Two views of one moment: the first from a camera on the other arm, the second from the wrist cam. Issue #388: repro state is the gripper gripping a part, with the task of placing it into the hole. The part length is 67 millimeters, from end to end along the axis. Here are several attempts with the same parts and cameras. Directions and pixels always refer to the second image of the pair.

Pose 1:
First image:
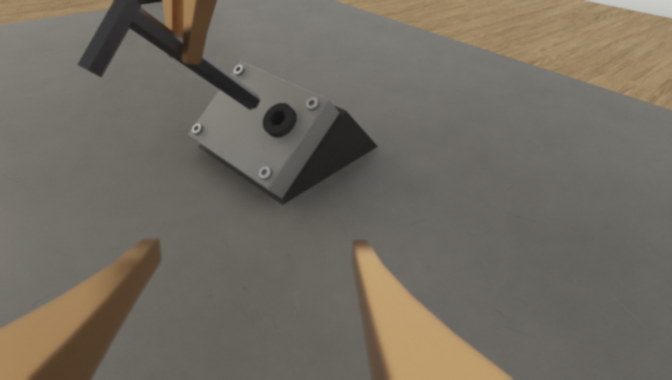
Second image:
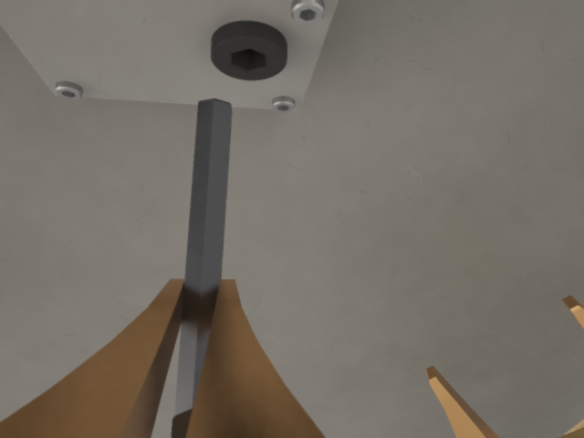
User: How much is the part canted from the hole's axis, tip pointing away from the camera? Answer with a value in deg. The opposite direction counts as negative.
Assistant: -5

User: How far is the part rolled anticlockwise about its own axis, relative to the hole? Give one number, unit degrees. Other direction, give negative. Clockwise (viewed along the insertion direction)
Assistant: 3

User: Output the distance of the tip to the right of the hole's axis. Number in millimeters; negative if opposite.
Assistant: -7

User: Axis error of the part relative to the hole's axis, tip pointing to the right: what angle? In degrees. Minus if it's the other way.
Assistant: 2
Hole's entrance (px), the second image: [249, 61]
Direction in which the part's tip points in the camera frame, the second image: [0.04, -0.99, 0.14]

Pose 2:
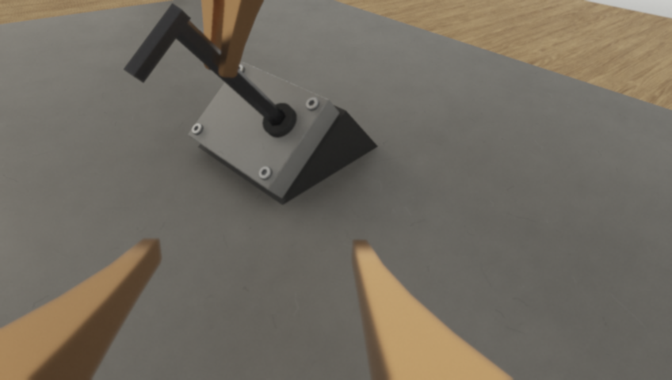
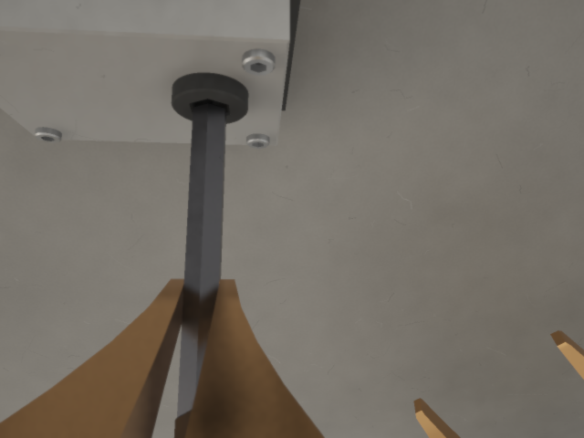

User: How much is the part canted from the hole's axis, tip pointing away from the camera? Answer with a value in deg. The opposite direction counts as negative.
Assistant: 0

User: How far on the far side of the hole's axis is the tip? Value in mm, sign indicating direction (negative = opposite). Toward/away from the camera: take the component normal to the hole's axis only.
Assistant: 0

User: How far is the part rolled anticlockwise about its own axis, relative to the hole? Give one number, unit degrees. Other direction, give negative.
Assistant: 0

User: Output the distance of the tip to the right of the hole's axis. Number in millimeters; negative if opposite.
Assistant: 0

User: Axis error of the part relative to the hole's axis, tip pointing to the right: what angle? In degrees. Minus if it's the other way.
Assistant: 0
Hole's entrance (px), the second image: [210, 109]
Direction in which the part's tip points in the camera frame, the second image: [0.00, -0.98, 0.22]

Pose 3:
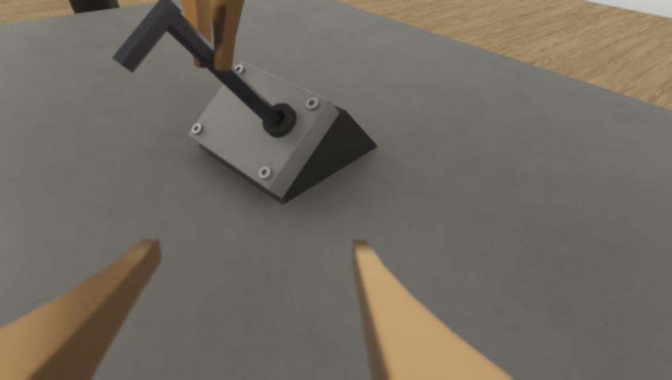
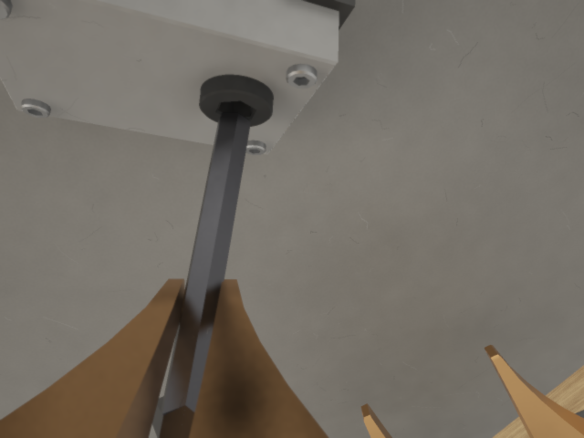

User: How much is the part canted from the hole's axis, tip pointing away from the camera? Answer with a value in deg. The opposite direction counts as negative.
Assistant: 3

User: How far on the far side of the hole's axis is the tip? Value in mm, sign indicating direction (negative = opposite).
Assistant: 2

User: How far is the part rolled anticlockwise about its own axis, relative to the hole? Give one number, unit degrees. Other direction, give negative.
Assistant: -1

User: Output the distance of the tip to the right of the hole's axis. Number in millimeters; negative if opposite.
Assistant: 0

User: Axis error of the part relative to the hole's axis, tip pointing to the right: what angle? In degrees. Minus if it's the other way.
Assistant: 5
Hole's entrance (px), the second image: [236, 111]
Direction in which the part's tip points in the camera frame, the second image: [0.12, -0.94, 0.33]

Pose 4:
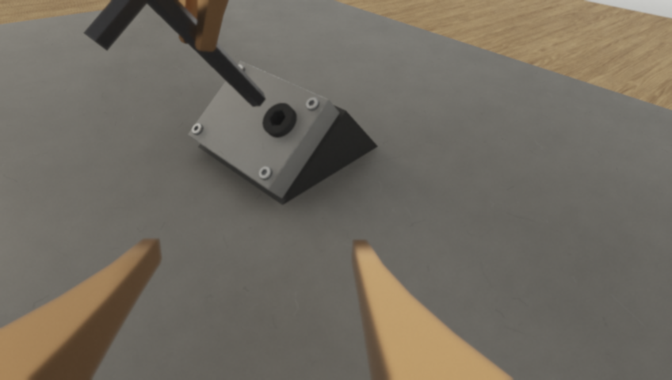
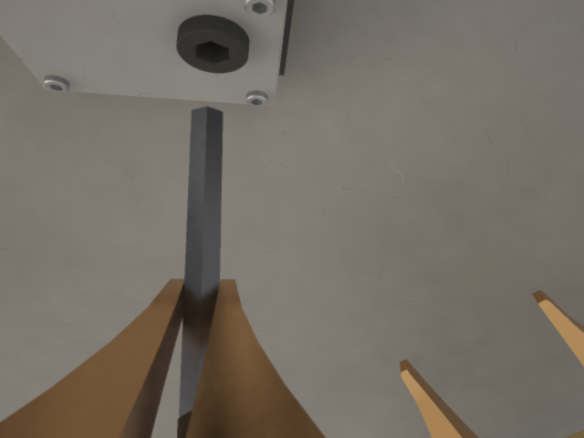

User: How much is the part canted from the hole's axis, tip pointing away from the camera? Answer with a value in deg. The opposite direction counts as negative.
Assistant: 2

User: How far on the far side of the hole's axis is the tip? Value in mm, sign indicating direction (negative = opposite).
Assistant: 0

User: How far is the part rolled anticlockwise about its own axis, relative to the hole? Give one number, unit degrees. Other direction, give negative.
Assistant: -3

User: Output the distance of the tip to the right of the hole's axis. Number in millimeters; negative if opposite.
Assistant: 0

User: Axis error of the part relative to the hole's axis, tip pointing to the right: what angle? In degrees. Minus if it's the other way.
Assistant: -3
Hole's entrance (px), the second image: [212, 54]
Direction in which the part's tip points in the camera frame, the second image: [-0.02, -0.96, 0.27]

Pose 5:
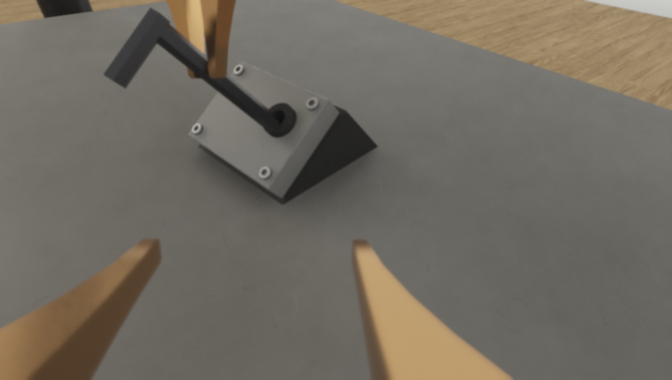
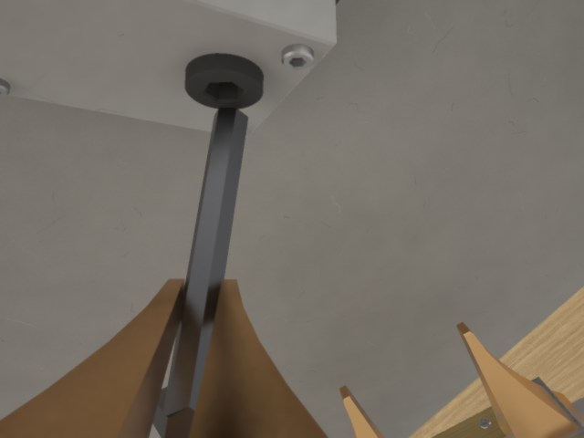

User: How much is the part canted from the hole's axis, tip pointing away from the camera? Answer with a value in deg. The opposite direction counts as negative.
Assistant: 1

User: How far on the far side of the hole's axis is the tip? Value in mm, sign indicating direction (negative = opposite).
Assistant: 5

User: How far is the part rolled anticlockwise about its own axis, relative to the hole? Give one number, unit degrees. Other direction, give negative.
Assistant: 2

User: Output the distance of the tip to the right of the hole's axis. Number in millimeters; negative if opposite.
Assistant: 2

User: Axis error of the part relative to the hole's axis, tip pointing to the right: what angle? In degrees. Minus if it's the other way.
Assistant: 7
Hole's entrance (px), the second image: [224, 92]
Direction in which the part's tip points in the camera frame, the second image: [0.11, -0.96, 0.26]
